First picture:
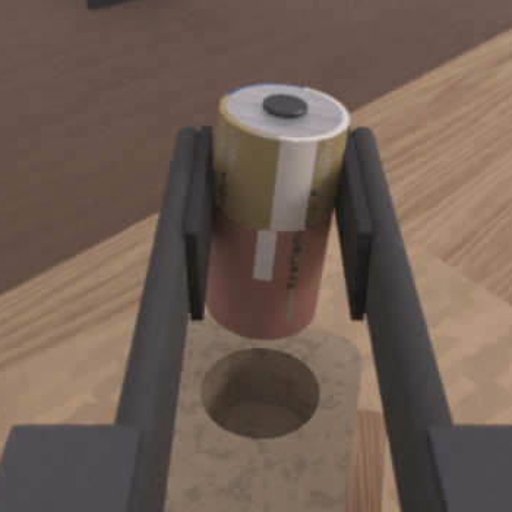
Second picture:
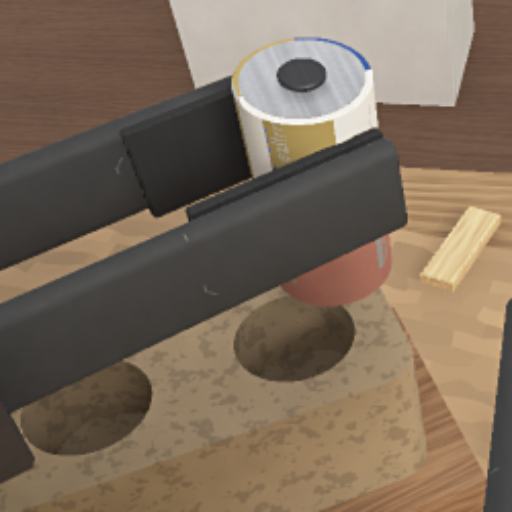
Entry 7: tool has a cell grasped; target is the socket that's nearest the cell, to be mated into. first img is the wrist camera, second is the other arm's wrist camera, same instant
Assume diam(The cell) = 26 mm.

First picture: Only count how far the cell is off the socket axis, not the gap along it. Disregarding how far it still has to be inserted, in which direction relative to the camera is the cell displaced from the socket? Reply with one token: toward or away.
away
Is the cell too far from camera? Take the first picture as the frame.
Yes
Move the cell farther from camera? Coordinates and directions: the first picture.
No
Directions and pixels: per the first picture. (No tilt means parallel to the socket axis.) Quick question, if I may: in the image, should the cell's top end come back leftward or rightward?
It should come back 4° leftward.
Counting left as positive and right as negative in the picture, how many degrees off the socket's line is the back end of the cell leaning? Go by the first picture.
-4°
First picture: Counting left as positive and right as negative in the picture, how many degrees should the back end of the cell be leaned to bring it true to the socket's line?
4°
